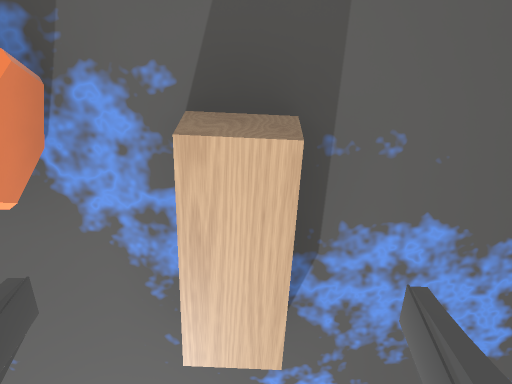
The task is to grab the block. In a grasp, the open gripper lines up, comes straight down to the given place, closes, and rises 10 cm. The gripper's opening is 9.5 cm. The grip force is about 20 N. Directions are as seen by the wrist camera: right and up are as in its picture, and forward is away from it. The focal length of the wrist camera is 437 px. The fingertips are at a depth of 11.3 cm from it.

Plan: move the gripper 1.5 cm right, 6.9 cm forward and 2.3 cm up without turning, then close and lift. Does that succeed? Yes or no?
Yes

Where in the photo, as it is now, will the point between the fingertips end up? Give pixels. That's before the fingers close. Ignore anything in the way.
(268, 204)
